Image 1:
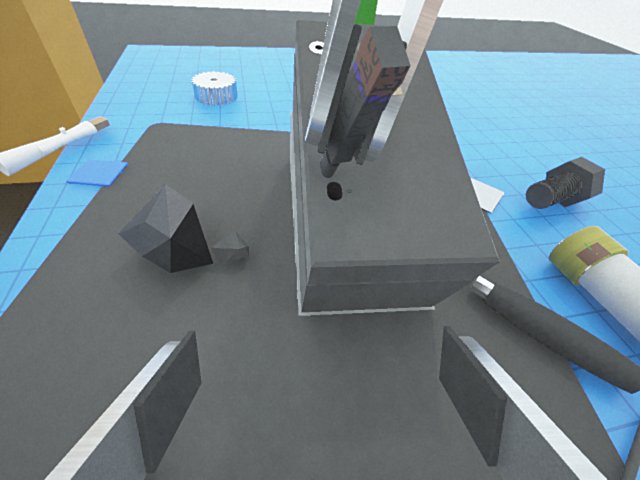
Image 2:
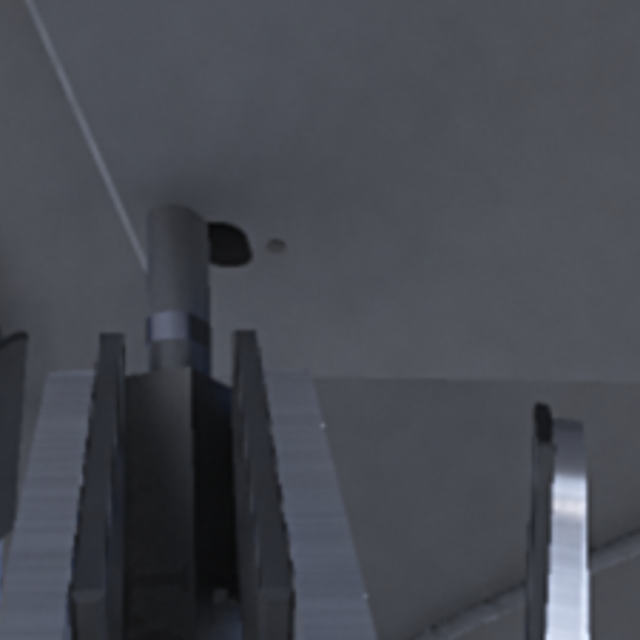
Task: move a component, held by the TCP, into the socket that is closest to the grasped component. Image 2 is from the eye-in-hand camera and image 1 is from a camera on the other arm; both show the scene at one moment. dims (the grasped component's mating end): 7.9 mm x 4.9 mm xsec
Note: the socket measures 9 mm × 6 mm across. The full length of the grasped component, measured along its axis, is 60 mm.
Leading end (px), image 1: x=326, y=169
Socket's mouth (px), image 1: x=334, y=191
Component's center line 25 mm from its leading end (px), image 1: x=344, y=134
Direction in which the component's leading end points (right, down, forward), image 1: [-0.20, 0.22, 0.95]
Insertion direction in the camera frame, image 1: [-0.10, 0.45, 0.89]
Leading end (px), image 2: x=177, y=218
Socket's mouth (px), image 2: x=223, y=245
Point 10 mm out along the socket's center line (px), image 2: x=212, y=329
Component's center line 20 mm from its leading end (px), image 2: x=181, y=423
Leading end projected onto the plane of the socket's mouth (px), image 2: x=180, y=198
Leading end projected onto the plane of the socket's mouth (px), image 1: x=325, y=173
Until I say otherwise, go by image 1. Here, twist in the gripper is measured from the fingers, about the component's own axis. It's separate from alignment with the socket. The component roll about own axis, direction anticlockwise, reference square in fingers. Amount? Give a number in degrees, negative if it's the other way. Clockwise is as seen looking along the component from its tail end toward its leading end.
26
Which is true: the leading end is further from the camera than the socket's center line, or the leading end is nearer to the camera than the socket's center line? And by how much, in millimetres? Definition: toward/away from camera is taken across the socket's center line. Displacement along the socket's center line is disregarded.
8 mm further
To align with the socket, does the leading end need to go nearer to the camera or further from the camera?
Nearer
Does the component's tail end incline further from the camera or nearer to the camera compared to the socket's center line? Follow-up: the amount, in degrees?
12 degrees nearer
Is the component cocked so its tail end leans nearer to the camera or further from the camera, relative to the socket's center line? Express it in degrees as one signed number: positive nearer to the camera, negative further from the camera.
12
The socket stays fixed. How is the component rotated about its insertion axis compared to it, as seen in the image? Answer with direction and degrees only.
counterclockwise 12 degrees
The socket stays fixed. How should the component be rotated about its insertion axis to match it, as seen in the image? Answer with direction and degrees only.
clockwise 12 degrees
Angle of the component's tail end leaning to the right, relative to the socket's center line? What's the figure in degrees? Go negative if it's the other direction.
9
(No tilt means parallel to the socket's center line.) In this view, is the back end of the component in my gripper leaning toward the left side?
No
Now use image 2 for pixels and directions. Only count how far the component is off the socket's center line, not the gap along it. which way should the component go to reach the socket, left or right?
right
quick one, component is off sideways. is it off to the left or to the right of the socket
to the left
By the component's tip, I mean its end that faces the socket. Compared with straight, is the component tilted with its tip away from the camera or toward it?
It's tilted with its tip toward the camera.
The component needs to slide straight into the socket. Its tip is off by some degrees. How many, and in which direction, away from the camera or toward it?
12 degrees, toward the camera.
